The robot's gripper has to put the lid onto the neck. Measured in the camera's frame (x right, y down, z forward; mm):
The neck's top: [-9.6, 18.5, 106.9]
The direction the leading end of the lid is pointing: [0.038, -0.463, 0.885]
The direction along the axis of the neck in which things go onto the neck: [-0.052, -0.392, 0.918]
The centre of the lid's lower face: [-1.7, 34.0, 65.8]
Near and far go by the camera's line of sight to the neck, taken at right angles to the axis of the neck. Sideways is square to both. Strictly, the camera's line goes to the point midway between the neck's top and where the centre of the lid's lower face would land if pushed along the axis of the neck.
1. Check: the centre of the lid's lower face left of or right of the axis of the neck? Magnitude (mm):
right, 5.5 mm
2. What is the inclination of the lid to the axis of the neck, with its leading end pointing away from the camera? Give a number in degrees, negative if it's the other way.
-4.7
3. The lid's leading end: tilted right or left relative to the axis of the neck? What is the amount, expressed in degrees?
right, 5.0 degrees
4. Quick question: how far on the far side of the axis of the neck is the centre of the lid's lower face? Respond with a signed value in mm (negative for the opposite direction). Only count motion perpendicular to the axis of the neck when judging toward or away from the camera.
-2.1
